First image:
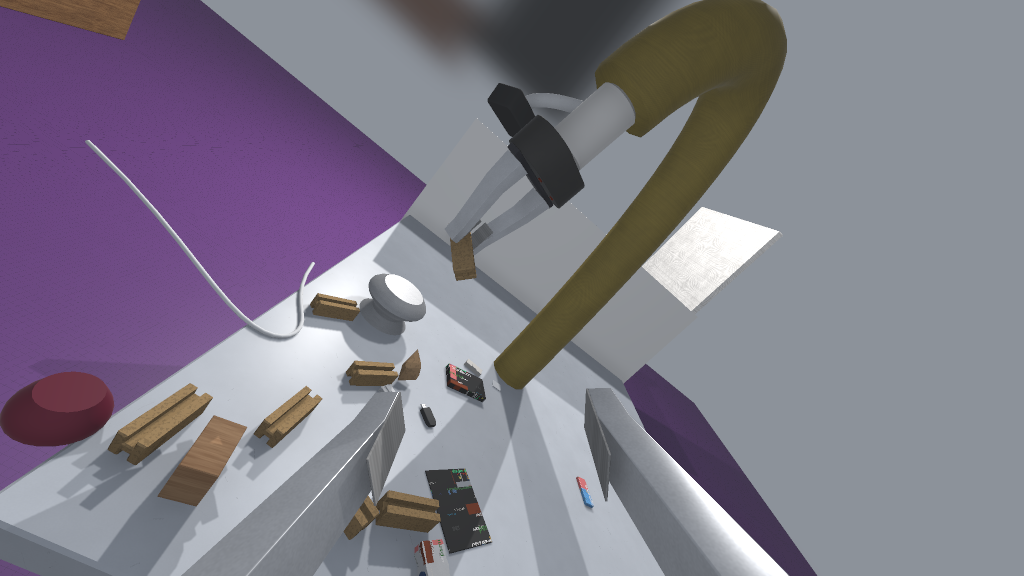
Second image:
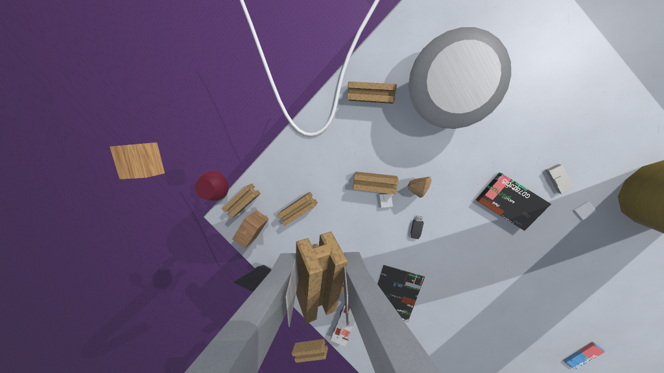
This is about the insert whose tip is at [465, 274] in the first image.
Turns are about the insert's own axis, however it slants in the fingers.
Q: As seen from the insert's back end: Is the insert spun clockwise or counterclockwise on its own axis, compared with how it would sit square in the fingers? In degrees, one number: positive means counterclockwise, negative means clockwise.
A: 23

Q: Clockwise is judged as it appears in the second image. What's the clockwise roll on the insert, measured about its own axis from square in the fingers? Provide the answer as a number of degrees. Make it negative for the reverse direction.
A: -23
